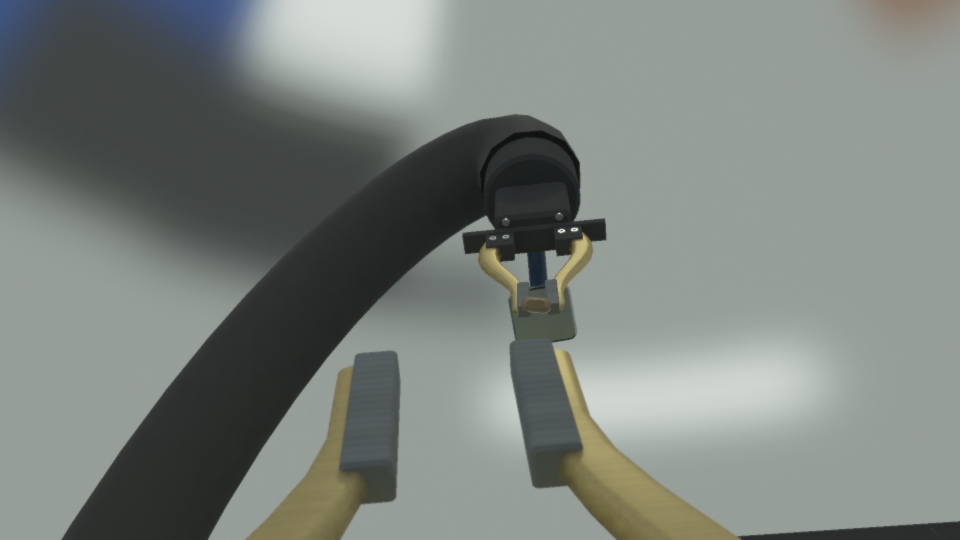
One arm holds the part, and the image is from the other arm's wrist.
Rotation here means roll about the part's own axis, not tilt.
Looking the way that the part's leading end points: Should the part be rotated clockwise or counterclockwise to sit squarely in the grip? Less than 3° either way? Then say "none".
Clockwise
